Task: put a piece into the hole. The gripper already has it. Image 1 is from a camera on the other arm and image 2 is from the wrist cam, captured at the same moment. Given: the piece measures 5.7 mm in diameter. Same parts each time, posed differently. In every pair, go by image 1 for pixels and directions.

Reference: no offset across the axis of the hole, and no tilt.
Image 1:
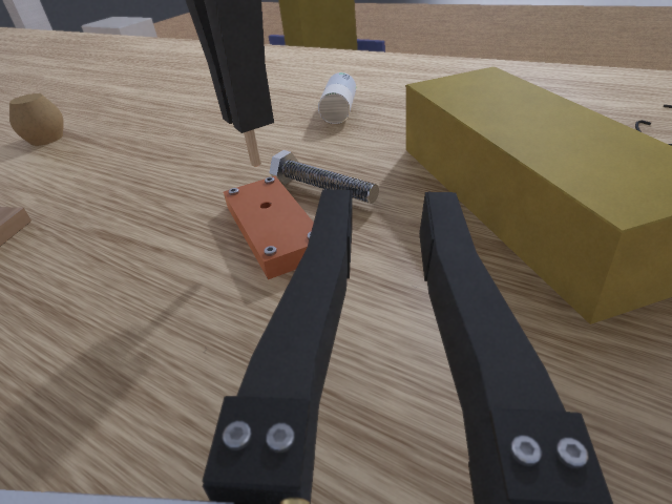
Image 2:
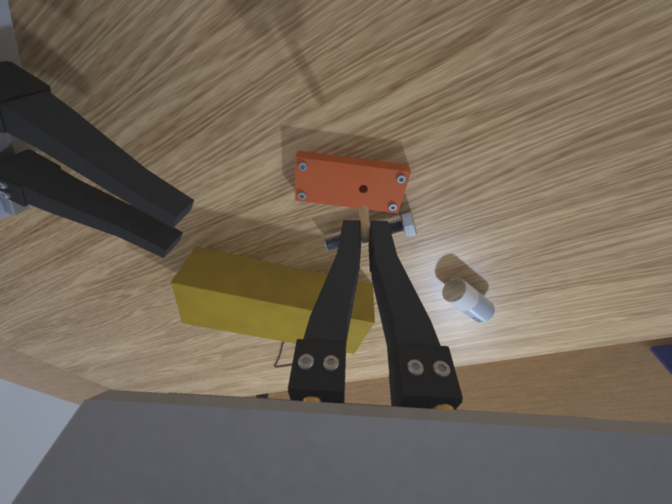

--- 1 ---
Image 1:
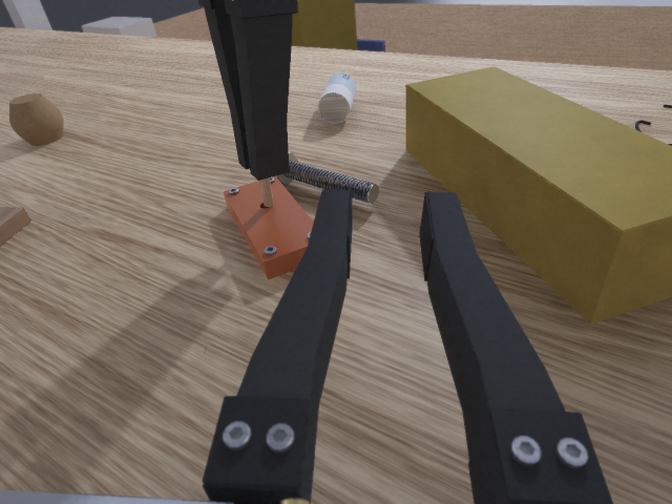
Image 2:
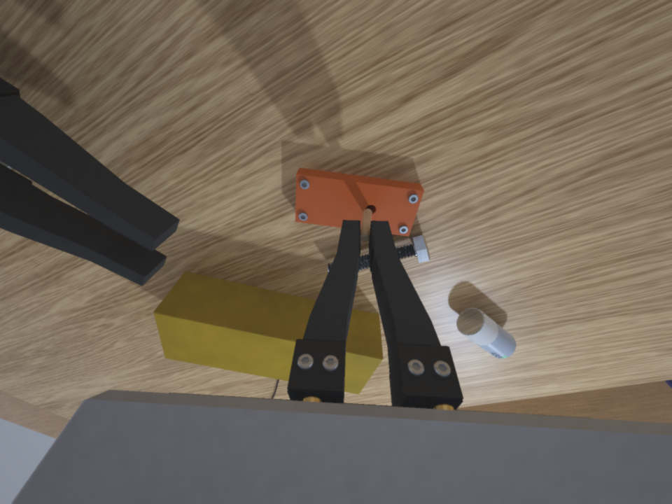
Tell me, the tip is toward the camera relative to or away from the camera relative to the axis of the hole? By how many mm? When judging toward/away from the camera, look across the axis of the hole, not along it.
Toward, 1 mm
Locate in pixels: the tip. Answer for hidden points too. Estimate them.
(269, 204)
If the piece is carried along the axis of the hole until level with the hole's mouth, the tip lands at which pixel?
(269, 205)

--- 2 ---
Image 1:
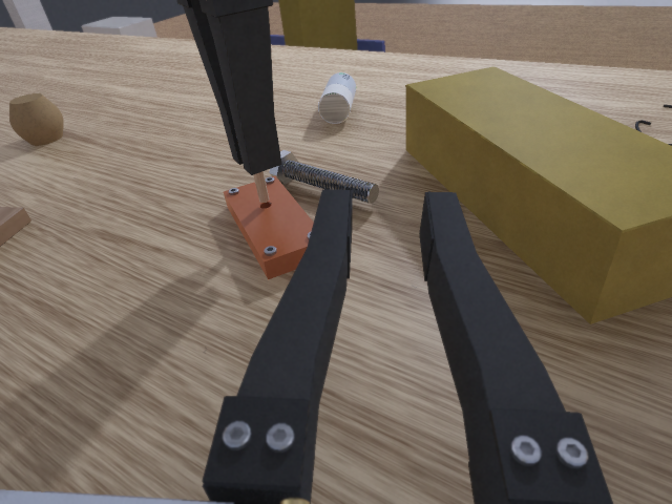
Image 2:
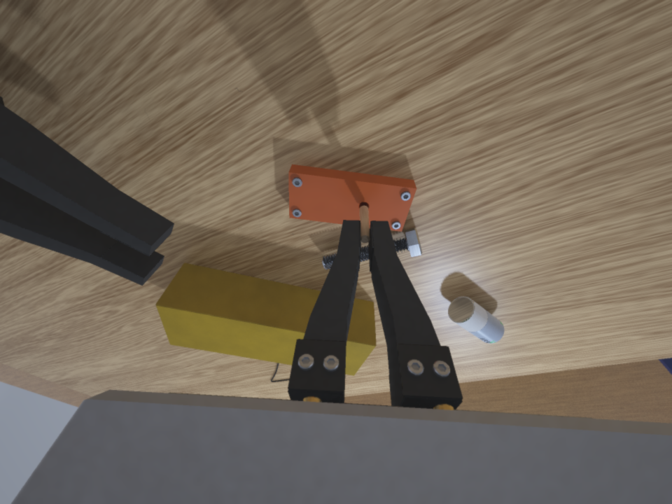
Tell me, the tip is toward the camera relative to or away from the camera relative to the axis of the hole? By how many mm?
0 mm
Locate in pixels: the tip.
(264, 201)
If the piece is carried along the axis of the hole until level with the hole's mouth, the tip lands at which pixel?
(265, 205)
